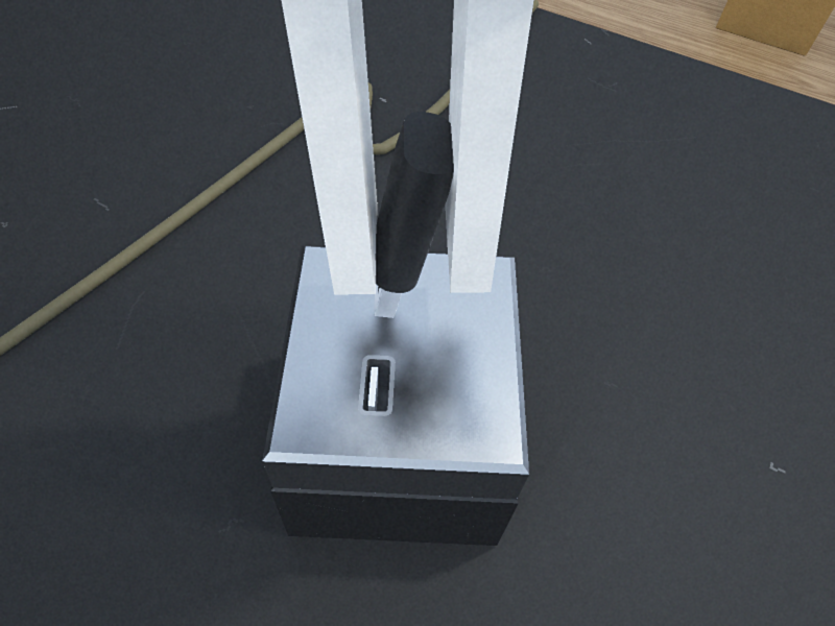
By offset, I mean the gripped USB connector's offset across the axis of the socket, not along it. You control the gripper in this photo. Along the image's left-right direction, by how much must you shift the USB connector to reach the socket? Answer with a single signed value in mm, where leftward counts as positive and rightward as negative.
+1.7 mm
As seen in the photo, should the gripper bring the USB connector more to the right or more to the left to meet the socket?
It should bring it more to the left.
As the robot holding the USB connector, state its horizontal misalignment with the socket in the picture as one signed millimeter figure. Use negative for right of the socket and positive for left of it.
-1.7 mm
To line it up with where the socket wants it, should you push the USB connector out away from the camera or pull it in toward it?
Pull in
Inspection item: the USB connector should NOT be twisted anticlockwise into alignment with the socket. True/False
True
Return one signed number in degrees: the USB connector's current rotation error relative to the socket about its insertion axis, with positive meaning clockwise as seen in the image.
-3
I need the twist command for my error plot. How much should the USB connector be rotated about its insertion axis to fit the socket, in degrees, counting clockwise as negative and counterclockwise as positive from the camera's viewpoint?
-3°
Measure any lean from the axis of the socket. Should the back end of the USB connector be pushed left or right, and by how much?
Left, 10°
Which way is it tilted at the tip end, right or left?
left
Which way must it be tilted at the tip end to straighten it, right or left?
right
